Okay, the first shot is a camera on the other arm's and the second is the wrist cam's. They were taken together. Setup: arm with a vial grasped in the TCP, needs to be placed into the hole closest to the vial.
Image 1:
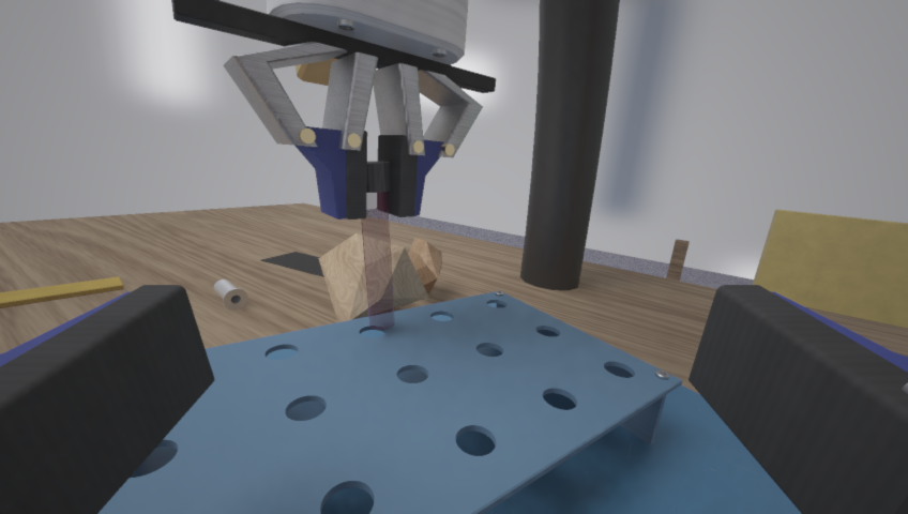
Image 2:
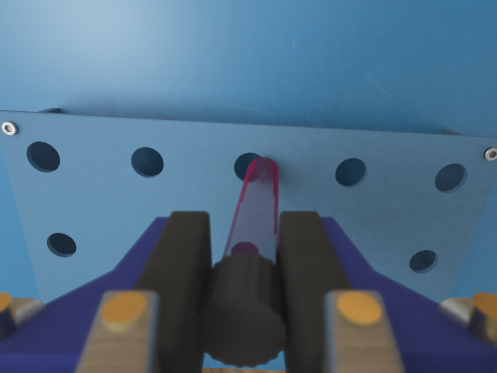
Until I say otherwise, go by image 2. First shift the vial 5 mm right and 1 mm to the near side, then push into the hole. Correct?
Not yet. That move goes the wrong way. Tilt the vial's rear end 5° right, pivoting on its leading end. Move the vial 5 mm left and 1 mm to the near side. Then guide it straight in.
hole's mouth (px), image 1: (372, 331)
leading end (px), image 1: (382, 325)
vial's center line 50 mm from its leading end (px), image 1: (374, 215)
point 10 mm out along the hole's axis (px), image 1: (372, 310)
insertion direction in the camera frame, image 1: [-0.08, 0.96, 0.26]
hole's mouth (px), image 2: (250, 168)
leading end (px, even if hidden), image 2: (262, 171)
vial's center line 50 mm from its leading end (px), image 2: (251, 252)
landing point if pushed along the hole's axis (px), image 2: (262, 169)
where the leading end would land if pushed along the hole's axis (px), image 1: (382, 329)
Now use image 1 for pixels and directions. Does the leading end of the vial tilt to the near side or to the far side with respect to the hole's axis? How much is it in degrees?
far side, 2°
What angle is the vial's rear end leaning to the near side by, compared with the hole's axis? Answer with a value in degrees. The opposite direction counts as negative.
2
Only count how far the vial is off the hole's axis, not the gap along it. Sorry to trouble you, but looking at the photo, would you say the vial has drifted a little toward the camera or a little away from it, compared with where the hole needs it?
away
